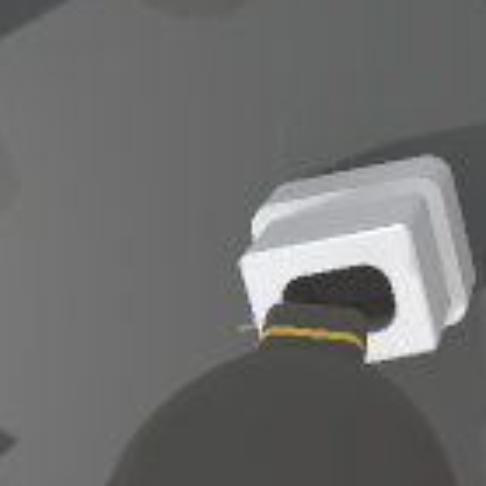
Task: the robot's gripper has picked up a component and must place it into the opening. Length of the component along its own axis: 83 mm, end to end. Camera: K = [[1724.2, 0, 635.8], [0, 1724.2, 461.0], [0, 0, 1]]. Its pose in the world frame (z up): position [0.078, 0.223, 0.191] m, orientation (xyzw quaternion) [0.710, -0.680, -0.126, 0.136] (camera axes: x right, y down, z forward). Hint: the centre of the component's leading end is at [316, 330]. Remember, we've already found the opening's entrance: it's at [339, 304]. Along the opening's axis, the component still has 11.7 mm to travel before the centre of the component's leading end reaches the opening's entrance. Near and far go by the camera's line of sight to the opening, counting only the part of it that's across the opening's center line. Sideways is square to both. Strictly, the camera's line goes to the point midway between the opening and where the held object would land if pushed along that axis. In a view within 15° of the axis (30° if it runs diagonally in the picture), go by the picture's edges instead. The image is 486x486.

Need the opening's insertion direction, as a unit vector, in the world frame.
[0.00, 0.00, -1.00]

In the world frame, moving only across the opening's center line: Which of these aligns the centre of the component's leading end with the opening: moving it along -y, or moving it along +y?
-y

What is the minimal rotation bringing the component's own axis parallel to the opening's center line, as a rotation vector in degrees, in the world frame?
[-7, -1, 0]

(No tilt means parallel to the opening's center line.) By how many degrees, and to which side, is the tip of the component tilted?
5° to the left

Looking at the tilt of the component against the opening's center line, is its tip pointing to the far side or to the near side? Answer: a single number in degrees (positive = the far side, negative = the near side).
4

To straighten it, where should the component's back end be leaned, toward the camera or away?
It should be leaned away from the camera.

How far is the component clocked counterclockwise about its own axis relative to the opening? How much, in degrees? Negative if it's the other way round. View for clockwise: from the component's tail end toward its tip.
-19

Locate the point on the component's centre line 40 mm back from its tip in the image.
[294, 455]

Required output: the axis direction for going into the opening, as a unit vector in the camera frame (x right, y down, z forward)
[-0.01, -0.36, 0.93]

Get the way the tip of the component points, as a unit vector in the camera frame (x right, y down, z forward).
[-0.12, -0.35, 0.93]

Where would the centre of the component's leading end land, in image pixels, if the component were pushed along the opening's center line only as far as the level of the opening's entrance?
[333, 301]
